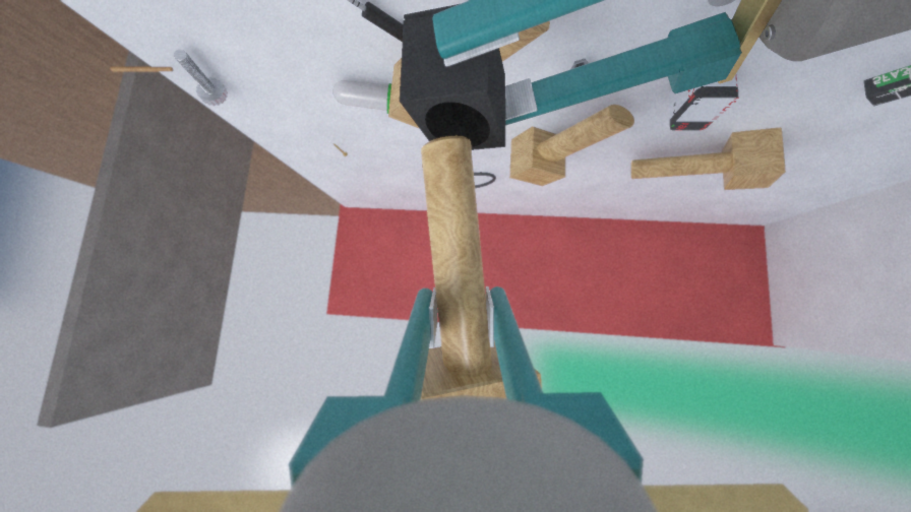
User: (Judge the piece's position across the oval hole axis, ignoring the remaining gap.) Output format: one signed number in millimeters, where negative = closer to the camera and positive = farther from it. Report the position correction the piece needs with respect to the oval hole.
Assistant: -6.6
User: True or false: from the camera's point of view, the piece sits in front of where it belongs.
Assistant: False
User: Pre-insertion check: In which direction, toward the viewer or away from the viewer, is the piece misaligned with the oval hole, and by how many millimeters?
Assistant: Away from the viewer, 6.6 mm
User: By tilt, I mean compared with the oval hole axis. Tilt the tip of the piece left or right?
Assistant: Right
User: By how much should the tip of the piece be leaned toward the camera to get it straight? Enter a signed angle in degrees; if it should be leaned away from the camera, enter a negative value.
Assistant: -15°
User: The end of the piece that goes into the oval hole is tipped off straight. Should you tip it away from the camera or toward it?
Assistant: away
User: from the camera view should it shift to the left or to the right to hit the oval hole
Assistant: to the right
